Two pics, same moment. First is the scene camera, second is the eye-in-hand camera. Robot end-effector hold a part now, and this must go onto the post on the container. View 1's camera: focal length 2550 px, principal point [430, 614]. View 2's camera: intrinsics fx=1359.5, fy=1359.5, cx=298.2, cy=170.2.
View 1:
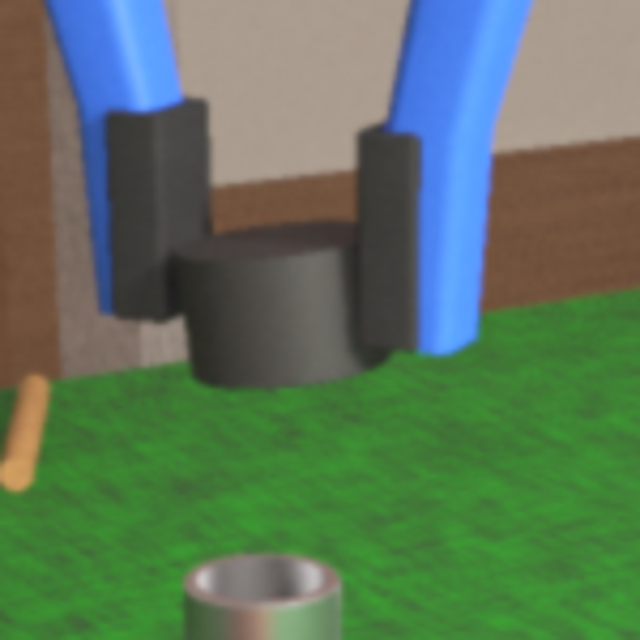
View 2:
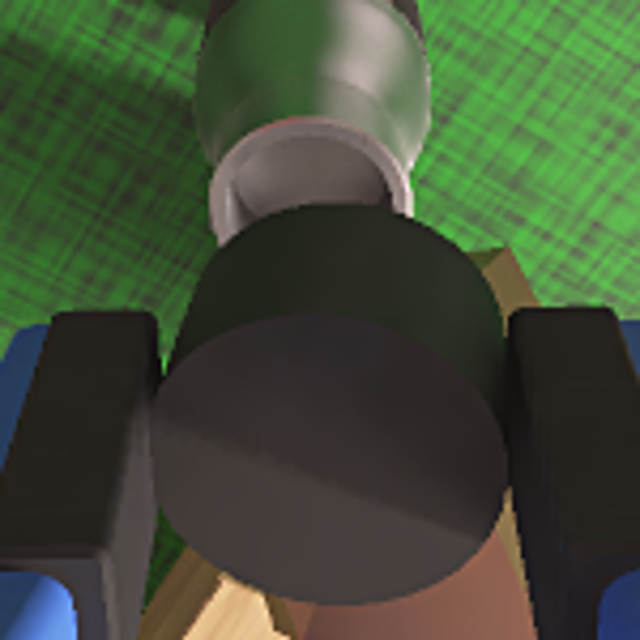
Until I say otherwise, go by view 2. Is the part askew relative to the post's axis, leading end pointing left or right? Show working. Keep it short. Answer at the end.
Leading end at [345, 340]
10 mm back along its center line: [331, 418]
If it were straight, that would be at [347, 418]
The difference has a component of 15.1 px left
At about 13.95 px/mm, that's 15.1 / 13.95 = 1.1 mm
Its back end leans asin(1.1 / 10) = 6° that way, so its leading end points right
Final answer: Right

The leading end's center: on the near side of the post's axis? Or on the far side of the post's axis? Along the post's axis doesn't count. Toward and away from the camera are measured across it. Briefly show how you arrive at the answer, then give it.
View 2: leading end at [345, 340], post at [309, 211]
View 1: leading end at [291, 365], post at [261, 578]
Let g be the gap along the axis, d the offset away from view 2's camera, and s the offset to the right in view 2
s ≈ 3.0 mm
In view 2 it looks 10.0 mm out along the axis: 0.48 g + 0.88 d - 0.02 s = 10.0
In view 1 it looks 26.0 mm out along the axis: 0.94 g - 0.3 d - 0.16 s = 26.0
Solving: g = 27.1 mm, d = -3.4 mm
Final answer: Near side

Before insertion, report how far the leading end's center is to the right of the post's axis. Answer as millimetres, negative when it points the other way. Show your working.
Leading end at [345, 340], post at [309, 211]
Gap along the axis ≈ 27.2 mm
Pushed straight on, it lands at [341, 181]
Its miss has a component of 31.2 px right
Scale that way ≈ 10.35 px/mm
Offset = 31.2 / 10.35 = 3.0 mm
Final answer: 3.0

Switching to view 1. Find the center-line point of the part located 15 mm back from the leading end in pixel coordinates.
[277, 244]

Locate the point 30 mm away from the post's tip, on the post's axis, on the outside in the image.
[257, 346]

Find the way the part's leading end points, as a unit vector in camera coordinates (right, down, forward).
[0.10, 0.95, 0.31]

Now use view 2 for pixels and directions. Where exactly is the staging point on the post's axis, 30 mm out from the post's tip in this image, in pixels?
[306, 395]

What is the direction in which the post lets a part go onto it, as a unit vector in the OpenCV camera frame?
[0.02, -0.45, 0.89]

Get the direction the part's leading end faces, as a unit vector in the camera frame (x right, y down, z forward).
[0.12, -0.45, 0.88]

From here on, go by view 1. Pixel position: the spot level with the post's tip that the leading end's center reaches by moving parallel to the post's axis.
[294, 574]

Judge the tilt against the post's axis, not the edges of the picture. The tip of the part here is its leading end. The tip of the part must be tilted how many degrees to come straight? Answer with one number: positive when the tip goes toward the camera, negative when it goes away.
-3°

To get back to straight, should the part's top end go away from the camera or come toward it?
Toward

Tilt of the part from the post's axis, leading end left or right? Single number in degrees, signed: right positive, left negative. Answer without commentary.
6

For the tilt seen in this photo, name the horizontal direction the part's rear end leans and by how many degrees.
Left, 6°
